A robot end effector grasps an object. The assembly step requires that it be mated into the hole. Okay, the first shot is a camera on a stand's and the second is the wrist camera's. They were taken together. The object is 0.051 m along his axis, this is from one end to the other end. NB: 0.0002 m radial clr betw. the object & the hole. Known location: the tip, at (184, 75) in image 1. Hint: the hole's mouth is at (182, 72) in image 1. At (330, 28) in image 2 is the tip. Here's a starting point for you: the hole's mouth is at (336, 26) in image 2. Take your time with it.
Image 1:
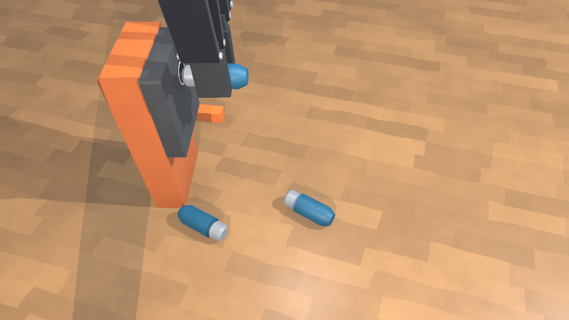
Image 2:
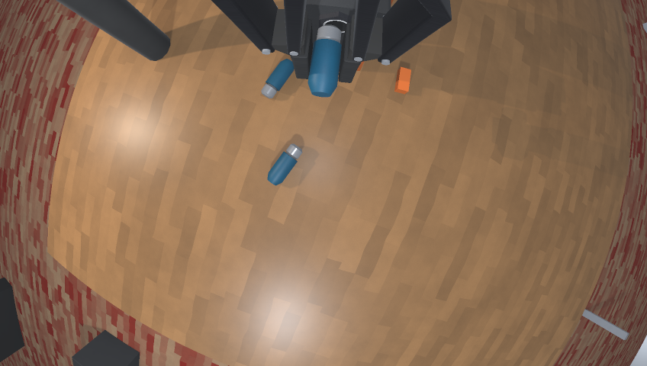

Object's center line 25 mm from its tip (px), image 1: (214, 76)
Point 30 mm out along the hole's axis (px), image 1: (218, 72)
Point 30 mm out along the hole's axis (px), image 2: (333, 63)
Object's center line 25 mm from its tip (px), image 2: (325, 59)
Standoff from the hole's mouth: 0.3 cm
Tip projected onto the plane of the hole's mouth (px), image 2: (330, 25)
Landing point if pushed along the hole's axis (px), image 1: (180, 75)
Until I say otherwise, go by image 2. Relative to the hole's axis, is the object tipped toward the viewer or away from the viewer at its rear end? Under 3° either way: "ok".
ok
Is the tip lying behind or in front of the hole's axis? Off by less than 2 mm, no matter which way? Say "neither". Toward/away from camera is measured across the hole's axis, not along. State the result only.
neither
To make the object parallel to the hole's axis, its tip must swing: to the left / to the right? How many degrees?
1.4° left
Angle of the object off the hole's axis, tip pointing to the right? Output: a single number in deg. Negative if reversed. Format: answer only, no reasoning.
1.4
